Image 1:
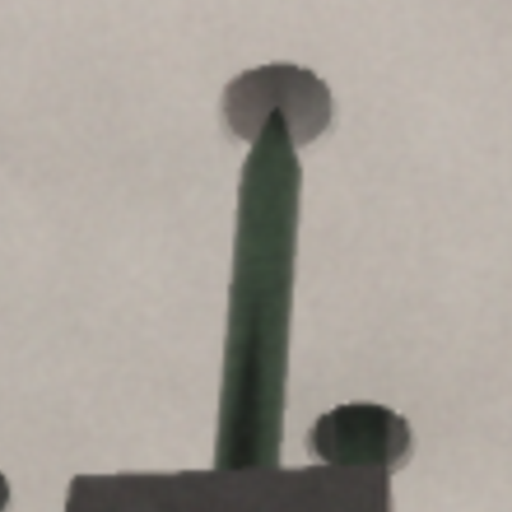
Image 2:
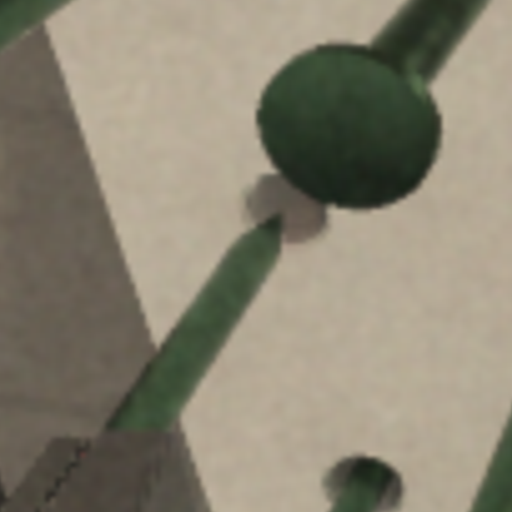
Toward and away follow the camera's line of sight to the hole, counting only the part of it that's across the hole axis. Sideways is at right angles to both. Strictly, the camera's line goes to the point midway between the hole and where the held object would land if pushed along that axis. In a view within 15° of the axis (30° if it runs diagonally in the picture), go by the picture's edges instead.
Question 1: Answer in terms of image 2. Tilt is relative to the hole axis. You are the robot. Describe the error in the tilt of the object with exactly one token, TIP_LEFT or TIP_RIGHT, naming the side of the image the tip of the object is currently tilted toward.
TIP_LEFT
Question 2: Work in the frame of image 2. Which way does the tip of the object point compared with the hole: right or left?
Left
